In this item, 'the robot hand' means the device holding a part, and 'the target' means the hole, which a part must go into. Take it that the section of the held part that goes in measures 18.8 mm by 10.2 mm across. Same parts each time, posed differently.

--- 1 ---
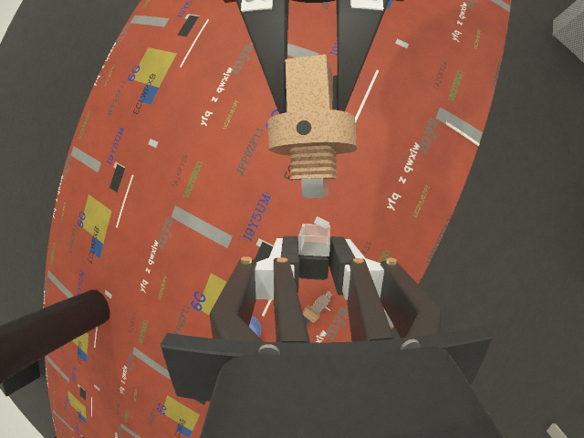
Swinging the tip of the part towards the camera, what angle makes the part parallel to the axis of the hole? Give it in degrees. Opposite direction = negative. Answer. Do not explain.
-6

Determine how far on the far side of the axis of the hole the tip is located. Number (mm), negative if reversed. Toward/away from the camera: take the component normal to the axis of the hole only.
-4.4

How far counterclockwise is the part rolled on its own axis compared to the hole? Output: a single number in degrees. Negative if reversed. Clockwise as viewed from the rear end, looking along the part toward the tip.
-8
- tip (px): [316, 197]
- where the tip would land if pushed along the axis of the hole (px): [314, 232]

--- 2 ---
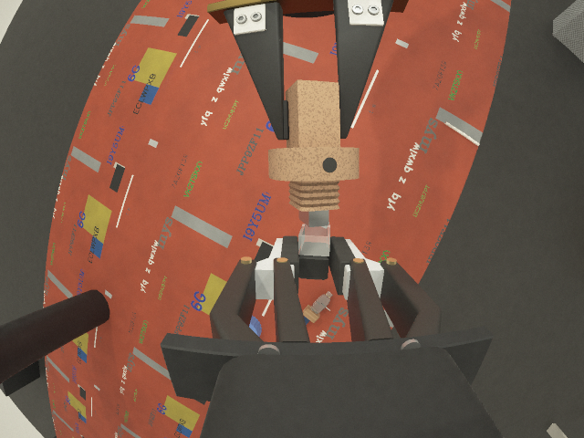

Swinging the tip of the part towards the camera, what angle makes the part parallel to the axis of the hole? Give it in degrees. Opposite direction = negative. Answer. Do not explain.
0

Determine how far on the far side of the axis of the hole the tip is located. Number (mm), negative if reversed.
-2.2

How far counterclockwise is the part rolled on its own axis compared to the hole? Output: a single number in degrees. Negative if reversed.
21
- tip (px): [313, 222]
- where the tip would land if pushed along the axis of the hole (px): [312, 230]

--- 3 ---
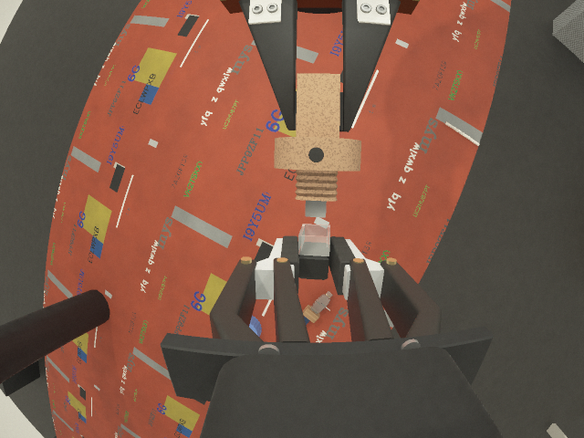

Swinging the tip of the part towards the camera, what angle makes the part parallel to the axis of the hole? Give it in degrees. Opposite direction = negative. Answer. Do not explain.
0

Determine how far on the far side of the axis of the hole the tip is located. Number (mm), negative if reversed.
0.0

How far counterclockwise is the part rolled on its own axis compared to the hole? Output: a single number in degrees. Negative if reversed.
0
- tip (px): [316, 213]
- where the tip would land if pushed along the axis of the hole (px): [315, 229]

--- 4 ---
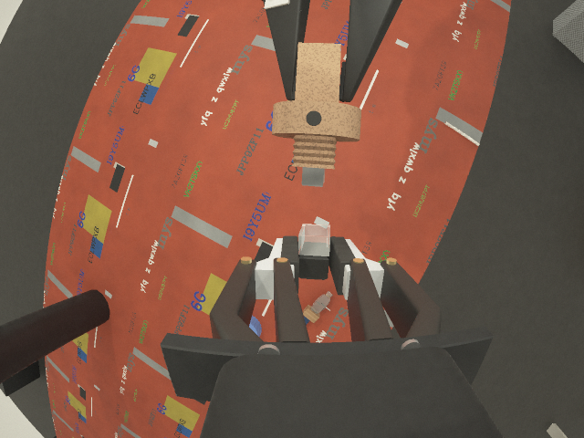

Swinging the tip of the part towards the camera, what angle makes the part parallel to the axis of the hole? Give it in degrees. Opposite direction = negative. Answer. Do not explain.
0

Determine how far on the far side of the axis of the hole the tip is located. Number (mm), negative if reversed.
-1.7

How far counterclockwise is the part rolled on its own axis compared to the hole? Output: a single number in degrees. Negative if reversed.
-2
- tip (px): [313, 184]
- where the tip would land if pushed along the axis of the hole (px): [312, 230]

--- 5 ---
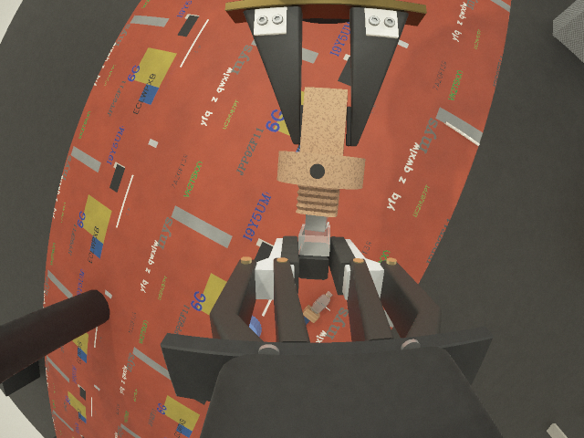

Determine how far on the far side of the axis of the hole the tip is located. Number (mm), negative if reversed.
0.0

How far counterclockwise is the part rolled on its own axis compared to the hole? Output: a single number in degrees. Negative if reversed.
-4
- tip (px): [316, 226]
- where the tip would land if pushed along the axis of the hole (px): [316, 230]

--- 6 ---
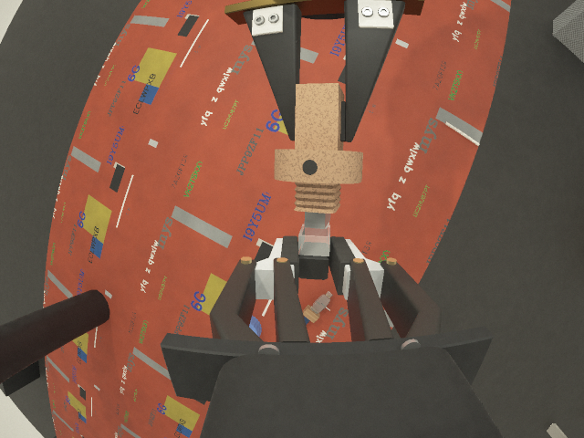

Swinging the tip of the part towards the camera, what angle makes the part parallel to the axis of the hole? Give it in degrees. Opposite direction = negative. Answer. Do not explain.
0

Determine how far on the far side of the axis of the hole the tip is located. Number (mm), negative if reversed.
-1.3

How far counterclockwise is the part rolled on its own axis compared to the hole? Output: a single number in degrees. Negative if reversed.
-9
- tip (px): [318, 224]
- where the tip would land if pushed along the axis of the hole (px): [317, 230]

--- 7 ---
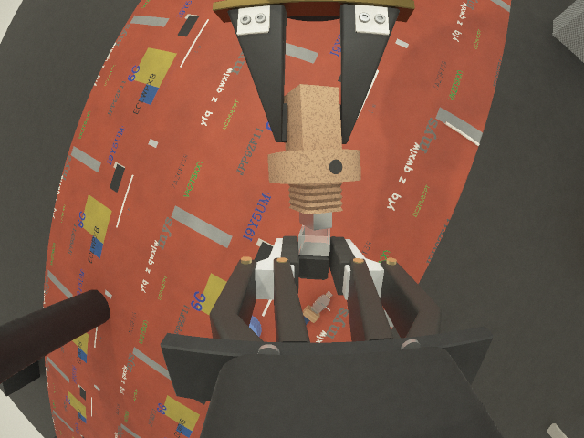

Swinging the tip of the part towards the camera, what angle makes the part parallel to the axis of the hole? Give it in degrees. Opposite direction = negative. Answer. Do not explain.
-2

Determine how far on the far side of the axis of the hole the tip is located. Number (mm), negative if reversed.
-2.0

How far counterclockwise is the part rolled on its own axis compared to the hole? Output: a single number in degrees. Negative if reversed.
27
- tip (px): [315, 225]
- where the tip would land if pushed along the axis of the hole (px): [315, 230]

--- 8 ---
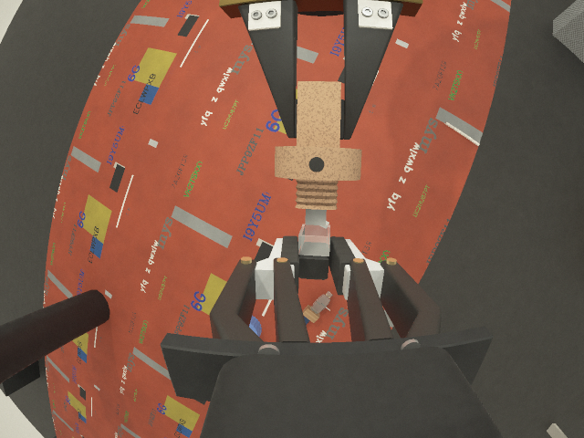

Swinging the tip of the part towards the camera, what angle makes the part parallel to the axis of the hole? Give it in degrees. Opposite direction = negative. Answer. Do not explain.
0

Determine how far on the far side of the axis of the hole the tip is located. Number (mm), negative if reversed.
-0.1

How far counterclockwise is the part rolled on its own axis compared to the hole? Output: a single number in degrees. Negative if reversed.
0
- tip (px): [316, 221]
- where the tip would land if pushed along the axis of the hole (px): [315, 230]
